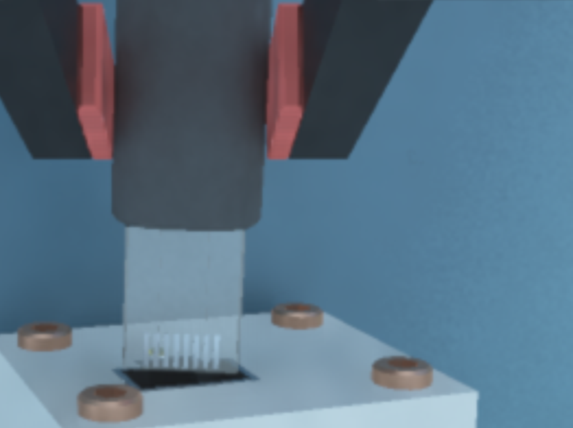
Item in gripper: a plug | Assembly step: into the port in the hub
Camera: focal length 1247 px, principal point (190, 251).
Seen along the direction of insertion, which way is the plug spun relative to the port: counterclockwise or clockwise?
It's spun clockwise.

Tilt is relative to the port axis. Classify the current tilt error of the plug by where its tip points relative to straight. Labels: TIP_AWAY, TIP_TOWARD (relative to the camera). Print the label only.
TIP_AWAY
